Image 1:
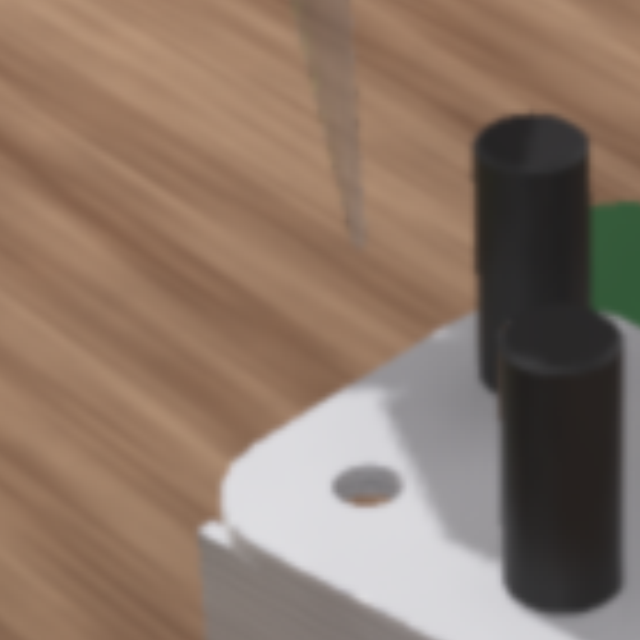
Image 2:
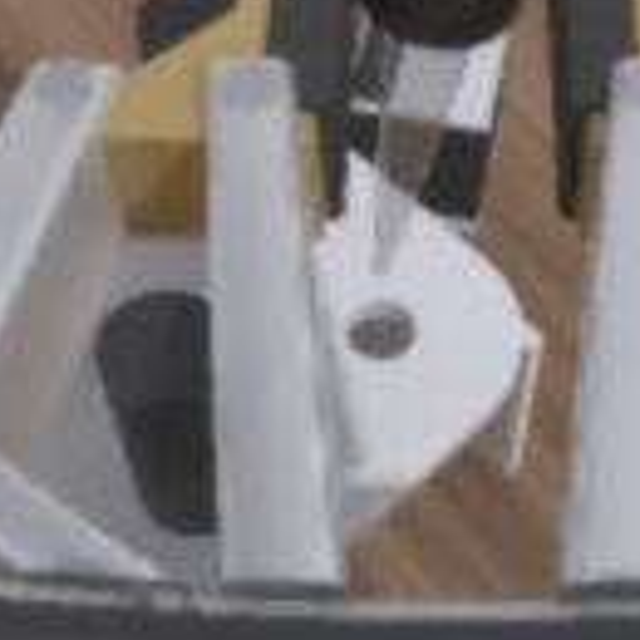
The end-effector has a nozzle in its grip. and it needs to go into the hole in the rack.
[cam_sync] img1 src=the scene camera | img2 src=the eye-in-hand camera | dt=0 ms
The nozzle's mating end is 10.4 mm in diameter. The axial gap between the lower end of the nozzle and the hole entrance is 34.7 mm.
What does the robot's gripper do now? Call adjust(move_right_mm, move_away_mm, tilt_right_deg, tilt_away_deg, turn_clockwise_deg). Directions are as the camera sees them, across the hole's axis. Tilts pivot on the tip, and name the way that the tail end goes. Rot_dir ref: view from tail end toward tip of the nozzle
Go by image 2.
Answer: adjust(0.2, 11.1, -6, 0, 0)

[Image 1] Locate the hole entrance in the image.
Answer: (367, 485)

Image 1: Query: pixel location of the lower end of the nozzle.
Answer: (359, 244)

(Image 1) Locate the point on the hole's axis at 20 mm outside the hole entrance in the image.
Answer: (362, 372)

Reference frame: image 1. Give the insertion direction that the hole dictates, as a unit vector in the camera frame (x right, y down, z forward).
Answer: [0.05, 0.84, 0.54]

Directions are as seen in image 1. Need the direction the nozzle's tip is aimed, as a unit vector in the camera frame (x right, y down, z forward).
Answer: [0.14, 0.83, 0.54]

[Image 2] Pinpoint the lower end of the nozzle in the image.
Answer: (380, 272)

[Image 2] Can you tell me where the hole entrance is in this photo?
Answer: (380, 329)

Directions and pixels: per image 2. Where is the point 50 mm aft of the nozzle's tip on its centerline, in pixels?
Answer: (431, 21)

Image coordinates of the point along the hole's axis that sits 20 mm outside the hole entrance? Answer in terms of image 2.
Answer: (381, 260)

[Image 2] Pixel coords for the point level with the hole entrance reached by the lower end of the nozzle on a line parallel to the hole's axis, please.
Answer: (378, 394)

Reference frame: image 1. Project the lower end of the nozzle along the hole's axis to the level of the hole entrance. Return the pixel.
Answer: (367, 442)

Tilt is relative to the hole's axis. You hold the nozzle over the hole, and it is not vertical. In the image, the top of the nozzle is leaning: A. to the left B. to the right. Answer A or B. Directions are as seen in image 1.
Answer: A

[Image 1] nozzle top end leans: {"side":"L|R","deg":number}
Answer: {"side":"L","deg":5.6}
